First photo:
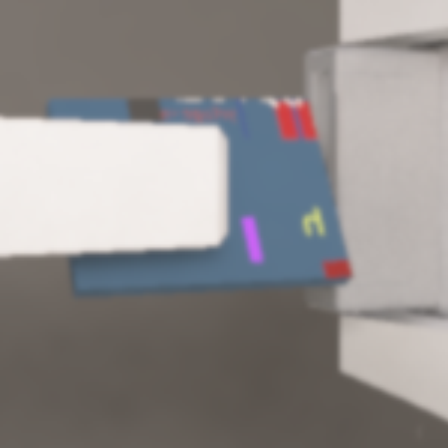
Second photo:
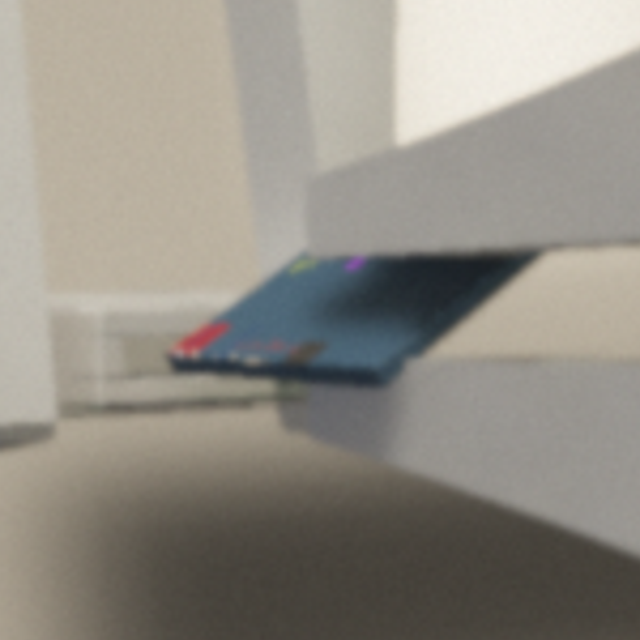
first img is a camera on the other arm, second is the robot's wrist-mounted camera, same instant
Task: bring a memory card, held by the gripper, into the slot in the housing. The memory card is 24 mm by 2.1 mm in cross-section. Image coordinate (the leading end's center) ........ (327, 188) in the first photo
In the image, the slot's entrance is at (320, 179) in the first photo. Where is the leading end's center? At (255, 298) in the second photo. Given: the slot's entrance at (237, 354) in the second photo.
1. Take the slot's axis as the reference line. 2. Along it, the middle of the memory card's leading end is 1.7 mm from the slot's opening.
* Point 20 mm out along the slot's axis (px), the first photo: (164, 179)
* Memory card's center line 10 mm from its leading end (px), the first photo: (248, 190)
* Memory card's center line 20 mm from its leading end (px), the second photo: (383, 300)
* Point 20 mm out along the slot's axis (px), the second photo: (360, 355)
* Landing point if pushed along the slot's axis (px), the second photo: (245, 298)
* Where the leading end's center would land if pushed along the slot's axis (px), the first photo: (340, 188)
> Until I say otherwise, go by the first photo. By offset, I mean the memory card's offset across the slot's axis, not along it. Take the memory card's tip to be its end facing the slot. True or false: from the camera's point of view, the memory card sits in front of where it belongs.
True
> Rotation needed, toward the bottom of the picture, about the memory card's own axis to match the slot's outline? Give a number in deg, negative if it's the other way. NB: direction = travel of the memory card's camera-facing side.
31
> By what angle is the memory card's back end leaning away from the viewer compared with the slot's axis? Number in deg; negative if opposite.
2
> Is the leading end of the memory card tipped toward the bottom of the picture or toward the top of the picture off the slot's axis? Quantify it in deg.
1° up
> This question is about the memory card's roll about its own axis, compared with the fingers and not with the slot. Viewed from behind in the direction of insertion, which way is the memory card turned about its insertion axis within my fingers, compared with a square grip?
Anticlockwise
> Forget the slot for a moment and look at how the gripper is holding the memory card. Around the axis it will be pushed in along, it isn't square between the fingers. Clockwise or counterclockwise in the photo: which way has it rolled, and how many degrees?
counterclockwise, 31 degrees
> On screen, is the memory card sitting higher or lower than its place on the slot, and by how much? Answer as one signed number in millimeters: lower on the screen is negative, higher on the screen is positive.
-1 mm
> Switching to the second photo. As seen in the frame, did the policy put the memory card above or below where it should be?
Above
